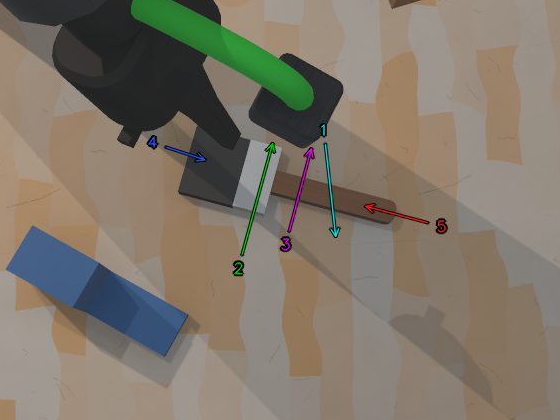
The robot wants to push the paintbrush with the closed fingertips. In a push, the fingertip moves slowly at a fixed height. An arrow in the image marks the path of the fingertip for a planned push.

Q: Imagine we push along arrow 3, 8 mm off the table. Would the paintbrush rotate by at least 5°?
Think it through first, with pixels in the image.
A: The push goes from (289, 231) to (311, 148).
In the image, it goes mostly up.
The center of mass is at (267, 180).
The push's line passes right of the center of mass.
Pushing up, right of the center of mass, turns it counterclockwise.
Answer: Yes.
